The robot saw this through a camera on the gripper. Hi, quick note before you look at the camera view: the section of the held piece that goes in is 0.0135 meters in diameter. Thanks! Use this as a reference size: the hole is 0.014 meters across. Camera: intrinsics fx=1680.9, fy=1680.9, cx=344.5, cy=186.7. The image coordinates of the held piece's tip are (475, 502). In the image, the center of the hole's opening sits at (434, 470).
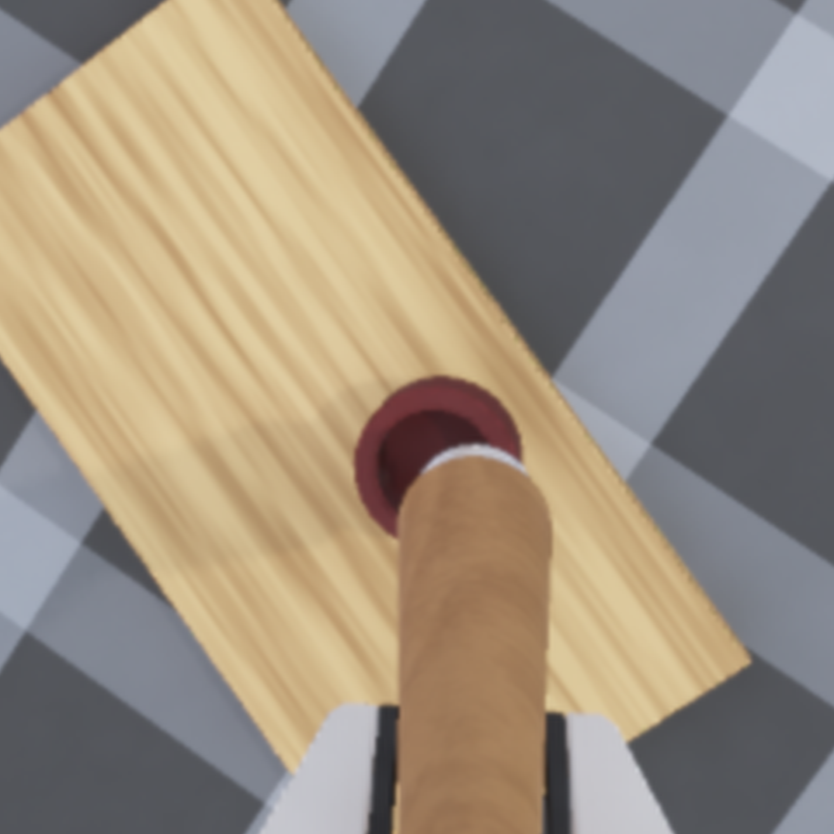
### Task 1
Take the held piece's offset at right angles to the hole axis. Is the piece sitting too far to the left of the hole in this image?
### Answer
No
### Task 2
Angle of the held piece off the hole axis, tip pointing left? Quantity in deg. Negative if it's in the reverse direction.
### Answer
+6
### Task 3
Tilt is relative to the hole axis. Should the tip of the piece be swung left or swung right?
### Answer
It should be swung right.
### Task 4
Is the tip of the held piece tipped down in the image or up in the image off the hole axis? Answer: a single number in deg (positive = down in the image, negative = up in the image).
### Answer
-7
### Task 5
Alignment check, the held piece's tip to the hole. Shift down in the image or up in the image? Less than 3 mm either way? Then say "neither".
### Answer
neither
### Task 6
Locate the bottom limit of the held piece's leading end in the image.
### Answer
(475, 558)
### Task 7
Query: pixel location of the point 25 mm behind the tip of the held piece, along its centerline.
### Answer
(473, 599)
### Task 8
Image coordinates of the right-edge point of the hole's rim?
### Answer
(494, 472)
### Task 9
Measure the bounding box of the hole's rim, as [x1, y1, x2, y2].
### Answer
[375, 410, 494, 529]
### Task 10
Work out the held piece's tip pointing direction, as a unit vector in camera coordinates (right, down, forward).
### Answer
[0.08, -0.18, 0.98]
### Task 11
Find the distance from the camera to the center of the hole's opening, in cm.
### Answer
19.9 cm
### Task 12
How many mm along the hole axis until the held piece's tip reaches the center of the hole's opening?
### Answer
Unclear from nearly end-on: probably 8 to 29 mm. A look from the side would help.
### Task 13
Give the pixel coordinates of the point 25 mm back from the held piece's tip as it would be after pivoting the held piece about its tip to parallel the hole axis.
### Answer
(447, 566)
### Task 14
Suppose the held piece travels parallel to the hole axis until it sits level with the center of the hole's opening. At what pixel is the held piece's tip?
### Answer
(486, 476)
